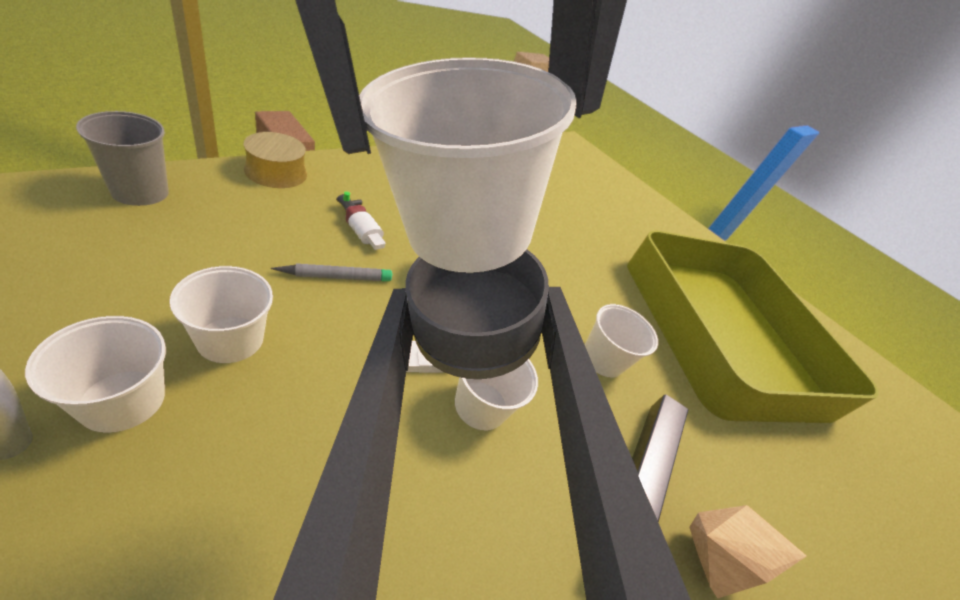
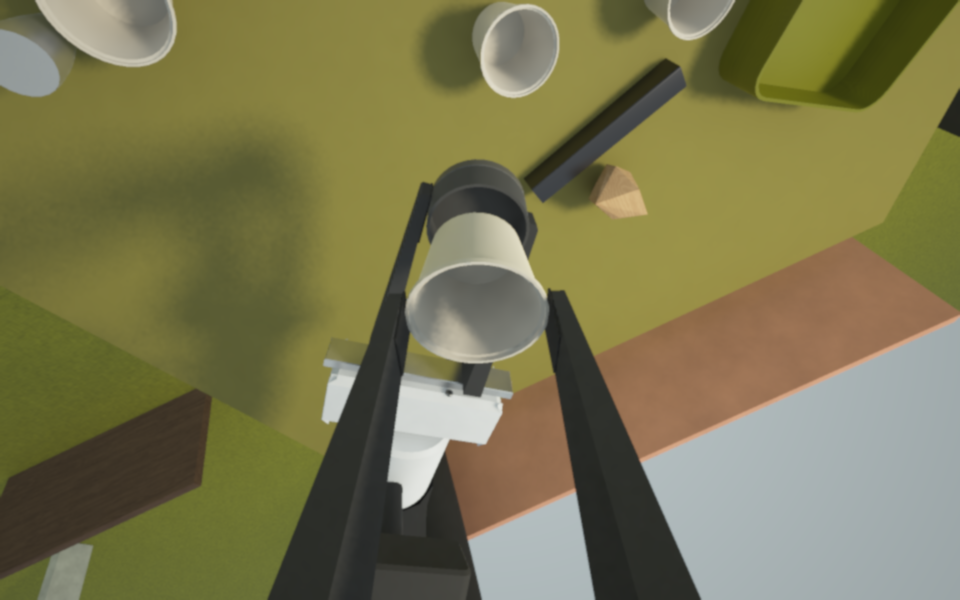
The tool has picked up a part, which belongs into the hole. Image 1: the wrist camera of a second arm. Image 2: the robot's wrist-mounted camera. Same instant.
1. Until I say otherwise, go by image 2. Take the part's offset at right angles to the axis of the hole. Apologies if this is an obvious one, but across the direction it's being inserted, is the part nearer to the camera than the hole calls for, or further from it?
nearer
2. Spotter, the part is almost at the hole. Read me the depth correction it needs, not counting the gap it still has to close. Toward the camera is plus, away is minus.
-2.8 mm
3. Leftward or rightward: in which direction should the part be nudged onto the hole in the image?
Rightward
